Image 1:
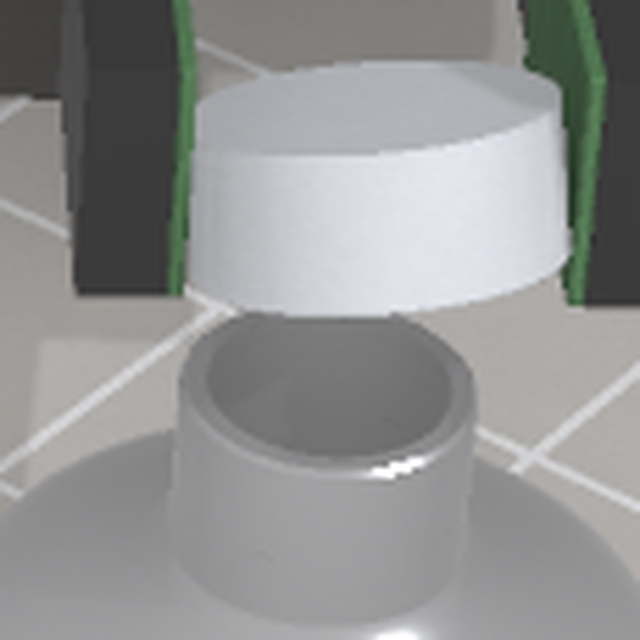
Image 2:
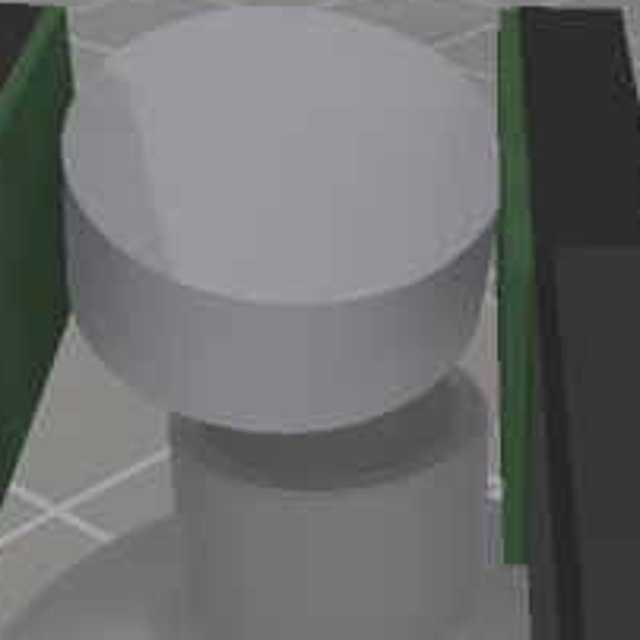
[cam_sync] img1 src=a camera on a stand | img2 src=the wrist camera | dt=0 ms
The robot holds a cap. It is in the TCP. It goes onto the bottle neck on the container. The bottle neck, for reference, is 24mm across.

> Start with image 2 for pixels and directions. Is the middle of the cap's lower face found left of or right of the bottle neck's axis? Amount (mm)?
3.3 mm left
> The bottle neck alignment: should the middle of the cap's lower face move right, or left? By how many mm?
3.3 mm right
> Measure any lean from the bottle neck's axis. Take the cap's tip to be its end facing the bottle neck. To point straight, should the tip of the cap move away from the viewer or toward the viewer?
toward
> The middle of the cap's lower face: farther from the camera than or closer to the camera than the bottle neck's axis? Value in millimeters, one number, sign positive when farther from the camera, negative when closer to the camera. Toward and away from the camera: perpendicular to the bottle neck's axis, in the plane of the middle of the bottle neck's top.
-0.1
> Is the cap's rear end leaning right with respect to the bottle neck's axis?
Yes
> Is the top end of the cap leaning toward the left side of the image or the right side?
Right side
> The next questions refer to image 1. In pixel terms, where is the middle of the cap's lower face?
x=381, y=264
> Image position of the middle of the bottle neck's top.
x=329, y=383
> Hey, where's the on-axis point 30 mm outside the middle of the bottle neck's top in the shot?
x=357, y=68
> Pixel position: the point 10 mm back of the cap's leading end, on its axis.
x=372, y=141
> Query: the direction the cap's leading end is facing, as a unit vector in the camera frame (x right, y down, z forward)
[0.09, 0.96, 0.27]
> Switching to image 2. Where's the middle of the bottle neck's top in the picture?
x=329, y=407
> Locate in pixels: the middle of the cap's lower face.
x=279, y=273
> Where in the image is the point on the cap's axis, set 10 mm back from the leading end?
x=286, y=172
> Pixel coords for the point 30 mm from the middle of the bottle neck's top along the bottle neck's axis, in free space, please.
x=318, y=26
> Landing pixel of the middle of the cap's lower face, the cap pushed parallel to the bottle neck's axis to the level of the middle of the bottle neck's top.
x=284, y=410
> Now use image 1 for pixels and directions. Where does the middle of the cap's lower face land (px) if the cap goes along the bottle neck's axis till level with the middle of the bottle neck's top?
x=370, y=381
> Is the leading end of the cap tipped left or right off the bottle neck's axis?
Right
